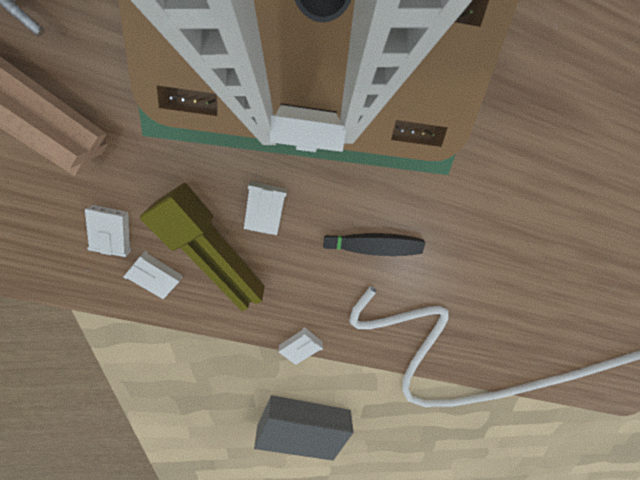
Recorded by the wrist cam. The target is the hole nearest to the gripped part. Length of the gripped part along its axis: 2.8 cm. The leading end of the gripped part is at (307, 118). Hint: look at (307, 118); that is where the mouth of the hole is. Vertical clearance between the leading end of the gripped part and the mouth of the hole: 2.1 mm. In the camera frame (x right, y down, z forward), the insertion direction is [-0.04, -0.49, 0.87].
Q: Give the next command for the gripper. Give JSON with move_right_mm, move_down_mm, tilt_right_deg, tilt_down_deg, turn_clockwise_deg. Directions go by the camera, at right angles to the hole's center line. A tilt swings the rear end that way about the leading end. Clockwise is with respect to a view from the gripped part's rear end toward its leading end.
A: {"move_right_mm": 0.1, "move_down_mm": 0.0, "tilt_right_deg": 0, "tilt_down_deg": 0, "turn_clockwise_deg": 0}
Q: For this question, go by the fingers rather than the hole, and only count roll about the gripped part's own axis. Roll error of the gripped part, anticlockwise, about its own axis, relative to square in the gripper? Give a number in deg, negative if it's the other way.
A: -8
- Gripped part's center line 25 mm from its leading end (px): (307, 132)
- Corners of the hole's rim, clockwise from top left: (280, 103), (336, 111), (333, 132), (279, 124)
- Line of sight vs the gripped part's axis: 8 degrees
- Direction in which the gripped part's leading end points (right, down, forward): [-0.04, -0.49, 0.87]
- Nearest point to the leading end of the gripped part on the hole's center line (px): (307, 118)
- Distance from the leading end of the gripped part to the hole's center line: 0 mm
